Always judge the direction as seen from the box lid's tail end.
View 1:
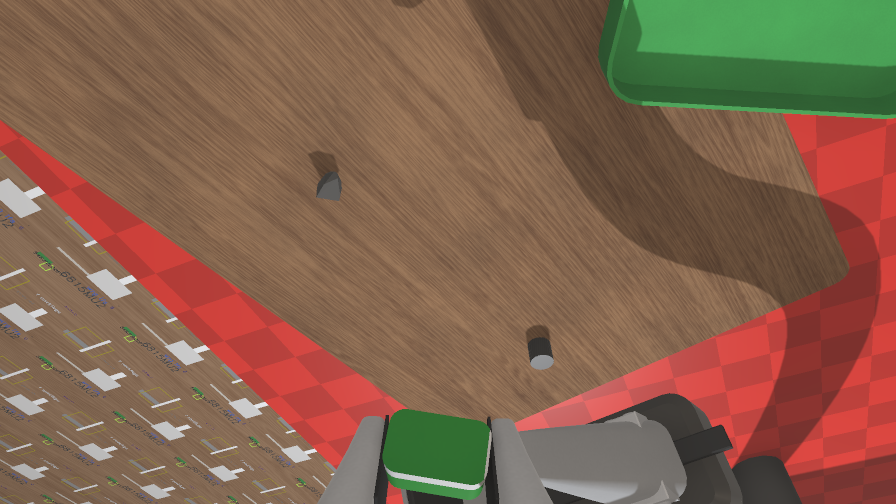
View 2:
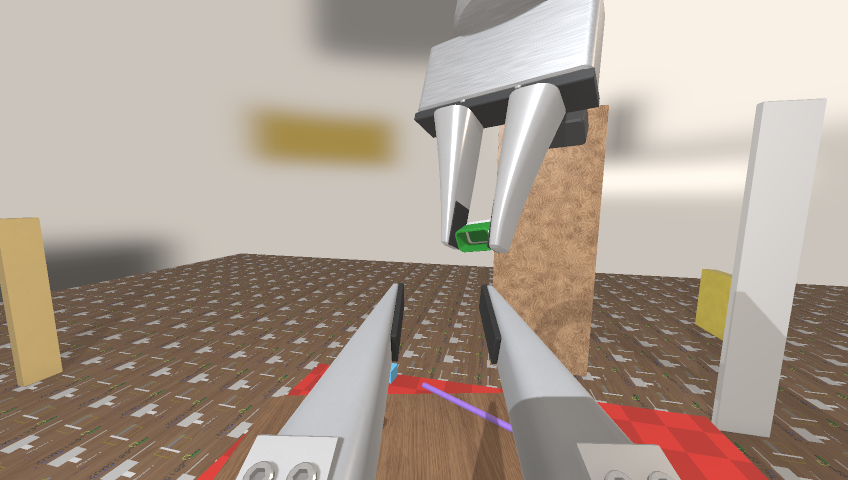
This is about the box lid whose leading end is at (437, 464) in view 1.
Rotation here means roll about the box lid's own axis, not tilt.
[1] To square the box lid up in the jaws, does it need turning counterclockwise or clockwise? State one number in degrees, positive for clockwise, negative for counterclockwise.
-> -8
